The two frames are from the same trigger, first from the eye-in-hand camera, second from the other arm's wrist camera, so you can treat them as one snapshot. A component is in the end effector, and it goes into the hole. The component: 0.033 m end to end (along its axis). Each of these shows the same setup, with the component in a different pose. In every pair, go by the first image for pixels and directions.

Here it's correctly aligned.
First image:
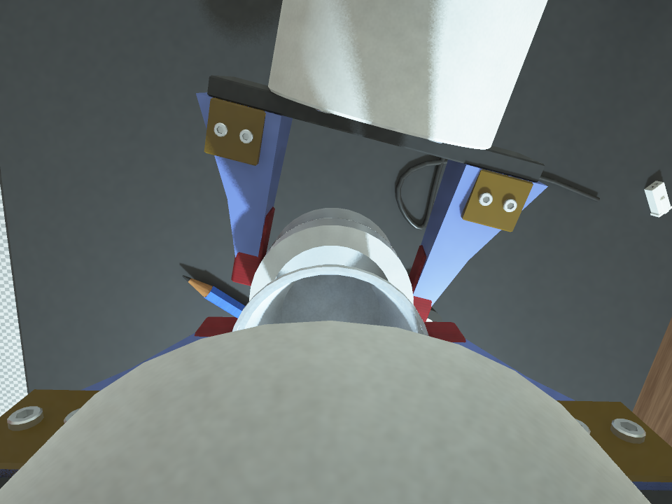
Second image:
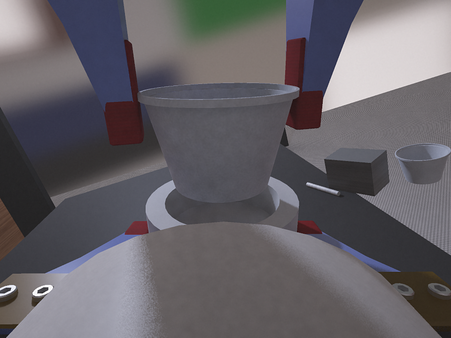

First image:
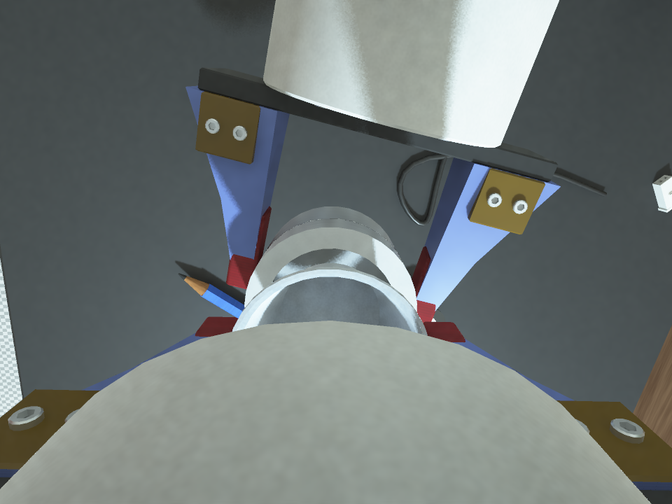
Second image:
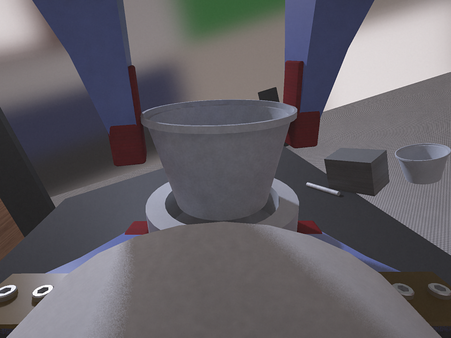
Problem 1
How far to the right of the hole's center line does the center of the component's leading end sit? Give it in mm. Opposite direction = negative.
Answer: -0.1
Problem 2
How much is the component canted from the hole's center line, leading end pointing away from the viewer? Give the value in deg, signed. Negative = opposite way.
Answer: 0
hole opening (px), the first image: (330, 311)
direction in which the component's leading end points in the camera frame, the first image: [-0.01, -0.27, 0.96]
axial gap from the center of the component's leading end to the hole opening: 0.2 mm
